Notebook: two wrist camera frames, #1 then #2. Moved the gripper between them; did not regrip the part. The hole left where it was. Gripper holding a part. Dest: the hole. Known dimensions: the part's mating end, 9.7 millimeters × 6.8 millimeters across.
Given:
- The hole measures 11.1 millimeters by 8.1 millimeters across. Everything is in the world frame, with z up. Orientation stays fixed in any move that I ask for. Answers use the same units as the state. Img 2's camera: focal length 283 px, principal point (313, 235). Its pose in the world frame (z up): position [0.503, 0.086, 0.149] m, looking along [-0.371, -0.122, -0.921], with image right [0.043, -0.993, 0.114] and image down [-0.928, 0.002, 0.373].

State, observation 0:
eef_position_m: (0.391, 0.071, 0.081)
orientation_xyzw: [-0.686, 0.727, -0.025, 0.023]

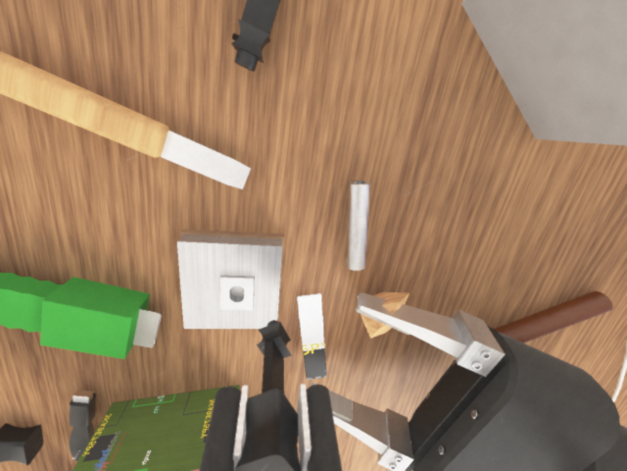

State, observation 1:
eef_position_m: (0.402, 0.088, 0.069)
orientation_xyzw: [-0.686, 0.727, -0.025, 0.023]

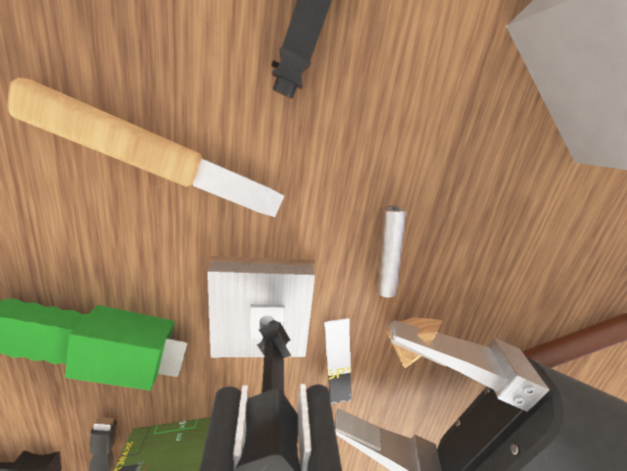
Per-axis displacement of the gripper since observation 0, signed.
(0.011, 0.017, -0.012)

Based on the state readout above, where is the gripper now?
(0.402, 0.088, 0.069)

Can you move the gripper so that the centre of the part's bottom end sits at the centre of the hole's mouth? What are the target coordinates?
(0.396, 0.093, 0.058)

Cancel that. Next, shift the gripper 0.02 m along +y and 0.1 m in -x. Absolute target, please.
(0.302, 0.108, 0.069)
